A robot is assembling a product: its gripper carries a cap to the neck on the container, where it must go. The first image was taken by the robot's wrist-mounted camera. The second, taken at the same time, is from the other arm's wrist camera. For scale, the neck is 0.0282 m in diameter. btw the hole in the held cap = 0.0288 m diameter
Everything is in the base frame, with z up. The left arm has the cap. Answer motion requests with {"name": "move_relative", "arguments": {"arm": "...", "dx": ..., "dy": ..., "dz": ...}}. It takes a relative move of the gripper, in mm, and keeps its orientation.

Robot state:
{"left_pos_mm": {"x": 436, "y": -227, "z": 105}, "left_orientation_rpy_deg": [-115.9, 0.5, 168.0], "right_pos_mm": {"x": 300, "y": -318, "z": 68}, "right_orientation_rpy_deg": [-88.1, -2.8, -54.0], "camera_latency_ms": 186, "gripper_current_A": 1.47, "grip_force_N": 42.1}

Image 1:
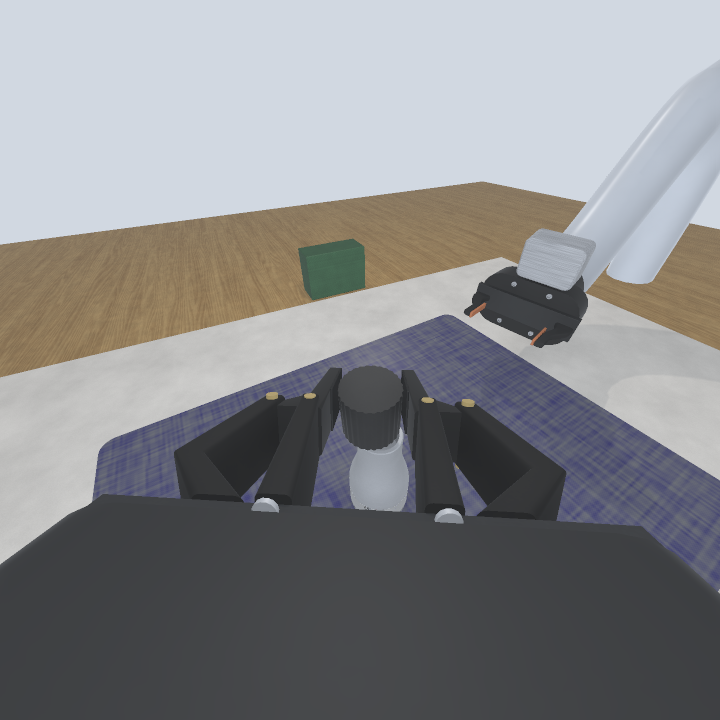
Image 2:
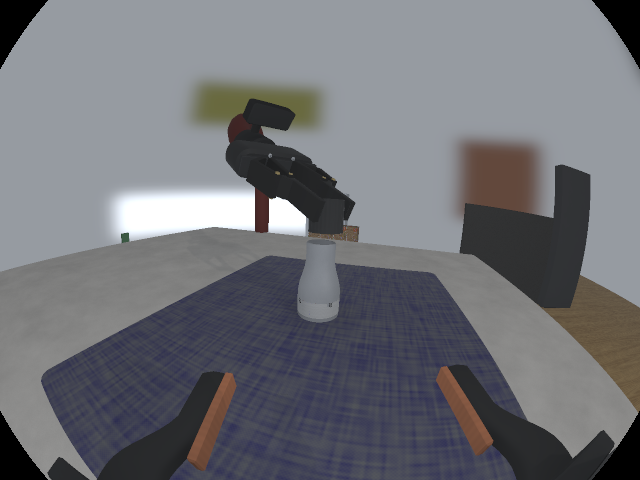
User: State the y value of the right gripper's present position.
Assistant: -318 mm
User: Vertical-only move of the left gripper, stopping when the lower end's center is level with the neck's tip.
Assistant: {"name": "move_relative", "arguments": {"arm": "left", "dx": 0, "dy": 0, "dz": -9}}
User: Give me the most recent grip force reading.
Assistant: 42.1 N
